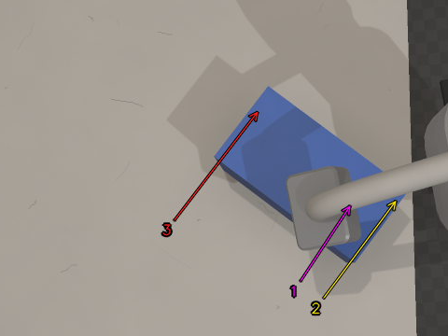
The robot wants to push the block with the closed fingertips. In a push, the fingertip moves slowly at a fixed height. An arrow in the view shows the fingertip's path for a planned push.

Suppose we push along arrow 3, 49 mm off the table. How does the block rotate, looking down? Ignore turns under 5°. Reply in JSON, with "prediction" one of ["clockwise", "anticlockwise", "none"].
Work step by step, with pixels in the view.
The push goes from [174, 220] to [257, 112].
In the view, it goes mostly up.
The center of mass is at [309, 179].
The push's line passes left of the center of mass.
Pushing up, left of the center of mass, turns it clockwise.
Answer: {"prediction": "clockwise"}
